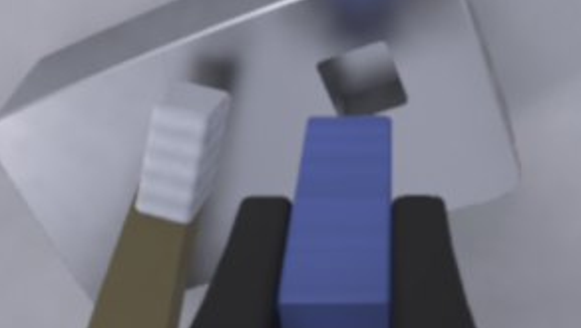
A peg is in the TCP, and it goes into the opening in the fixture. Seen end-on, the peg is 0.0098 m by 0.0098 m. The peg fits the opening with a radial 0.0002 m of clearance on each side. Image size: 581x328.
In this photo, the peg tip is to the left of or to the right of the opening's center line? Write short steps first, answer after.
Tip at (350,151), opening at (362,83)
Gap along the axis ≈ 19.9 mm
Pushed straight in, it lands at (356,80)
Its miss has a component of 6.9 px to the left
Scale that way ≈ 7.34 px/mm
Offset = 6.9 / 7.34 = 0.9 mm
Final answer: left
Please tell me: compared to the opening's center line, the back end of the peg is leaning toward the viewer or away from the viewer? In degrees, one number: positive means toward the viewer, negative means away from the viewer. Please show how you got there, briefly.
Tip at (350,151)
30 mm back along its center line: (337,312)
If it were straight, that would be at (337,312)
The difference has a component of 0.0 px toward the viewer
At about 8.42 px/mm, that's 0.0 / 8.42 = 0.0 mm
Its back end leans asin(0.0 / 30) = 0° that way
Final answer: 0
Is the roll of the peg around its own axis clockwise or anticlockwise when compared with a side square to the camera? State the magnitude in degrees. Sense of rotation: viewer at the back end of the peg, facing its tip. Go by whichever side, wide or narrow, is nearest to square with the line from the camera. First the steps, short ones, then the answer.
Across its tip, its midline runs from (308,151) to (391,151)
Square to the camera, that would run from (308,148) to (391,154)
So it's rolled about 5° anticlockwise
Final answer: anticlockwise, 5°
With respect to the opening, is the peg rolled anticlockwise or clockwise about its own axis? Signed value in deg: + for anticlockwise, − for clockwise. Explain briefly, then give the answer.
Across its tip, its midline runs from (308,151) to (391,151)
Matched to the opening, that would run from (311,163) to (389,139)
So it's rolled about 20° clockwise
Final answer: -20
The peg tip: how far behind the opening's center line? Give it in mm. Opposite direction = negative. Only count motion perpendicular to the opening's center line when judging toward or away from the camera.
-0.4
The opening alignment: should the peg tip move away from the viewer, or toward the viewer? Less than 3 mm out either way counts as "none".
none
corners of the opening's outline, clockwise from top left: (314,63), (384,39), (410,103), (341,125)
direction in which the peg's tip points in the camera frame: [0.00, -0.62, 0.78]
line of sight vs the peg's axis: 30°
